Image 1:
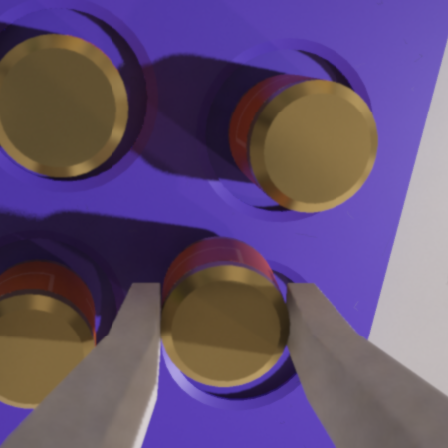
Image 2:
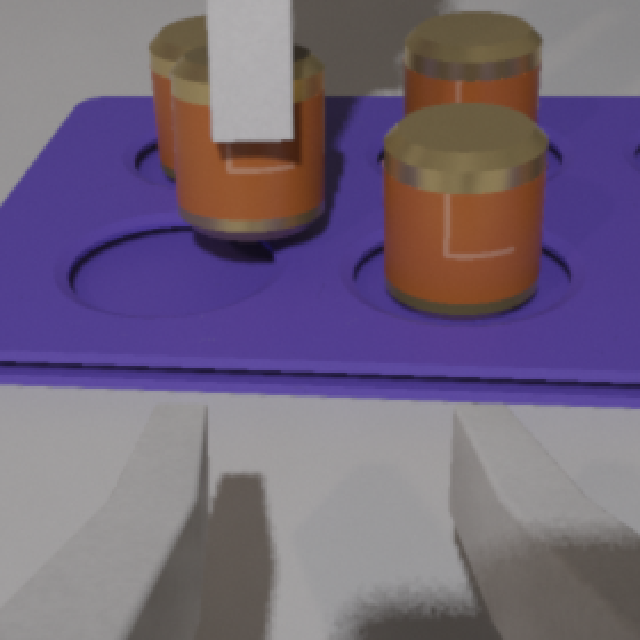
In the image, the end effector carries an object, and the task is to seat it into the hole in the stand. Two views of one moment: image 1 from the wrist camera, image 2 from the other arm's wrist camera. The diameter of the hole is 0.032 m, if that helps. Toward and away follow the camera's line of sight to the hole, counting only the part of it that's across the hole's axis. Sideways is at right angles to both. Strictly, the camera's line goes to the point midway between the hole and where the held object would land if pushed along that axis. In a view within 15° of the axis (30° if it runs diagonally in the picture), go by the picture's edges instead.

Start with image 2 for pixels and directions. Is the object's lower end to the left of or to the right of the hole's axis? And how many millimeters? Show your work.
Leading end at (251, 220), hole at (171, 260)
Gap along the axis ≈ 3.0 mm
Pushed straight in, it lands at (252, 238)
Its miss has a component of 83.1 px to the right
Scale that way ≈ 6.47 px/mm
Offset = 83.1 / 6.47 = 12.8 mm
Final answer: right, 12.8 mm

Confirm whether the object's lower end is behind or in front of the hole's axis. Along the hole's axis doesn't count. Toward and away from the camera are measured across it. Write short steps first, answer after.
Image 2: leading end at (251, 220), hole at (171, 260)
Image 1: leading end at (218, 287), hole at (244, 336)
Let g be the gap along the axis, d the offset away from image 2's camera, and s the offset to the right in image 2
s ≈ 12.8 mm
In image 2 it looks 5.0 mm out along the axis: 0.9 g + 0.44 d - 0.02 s = 5.0
In image 1 it looks -0.2 mm across the axis (right is positive): -0.92 d + 0.39 s = -0.2
Solving: g = 3.1 mm, d = 5.6 mm
Final answer: behind

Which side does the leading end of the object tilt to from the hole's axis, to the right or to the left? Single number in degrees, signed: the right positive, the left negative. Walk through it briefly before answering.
Leading end at (251, 220)
10 mm back along its center line: (249, 157)
If it were straight, that would be at (247, 160)
The difference has a component of 2.6 px to the right
At about 6.6 px/mm, that's 2.6 / 6.6 = 0.4 mm
Its rear end leans asin(0.4 / 10) = 2° that way, so its leading end points to the left
Final answer: -2

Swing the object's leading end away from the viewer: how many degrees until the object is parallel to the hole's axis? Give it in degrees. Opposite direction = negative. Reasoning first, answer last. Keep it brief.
If it were straight, the object would be seen about 65° from end-on
It's seen about 72° from end-on
Its rear end leans 72 - 65 = 7° away from the viewer, so its leading end points toward the viewer
Final answer: 7

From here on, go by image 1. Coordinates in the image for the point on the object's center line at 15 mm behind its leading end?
(222, 311)

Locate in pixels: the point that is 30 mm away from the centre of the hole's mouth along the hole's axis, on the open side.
(277, 402)

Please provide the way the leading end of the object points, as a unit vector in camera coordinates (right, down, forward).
[0.00, -0.29, 0.96]

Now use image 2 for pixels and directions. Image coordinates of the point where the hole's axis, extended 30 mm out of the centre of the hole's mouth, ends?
(151, 69)

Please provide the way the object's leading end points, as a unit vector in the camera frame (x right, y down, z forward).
[0.03, 0.89, 0.45]

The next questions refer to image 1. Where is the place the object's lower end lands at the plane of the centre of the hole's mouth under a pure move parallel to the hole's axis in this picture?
(216, 283)

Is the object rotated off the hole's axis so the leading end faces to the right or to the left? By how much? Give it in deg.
right, 5 degrees

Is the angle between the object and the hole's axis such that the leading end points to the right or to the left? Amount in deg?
right, 5 degrees
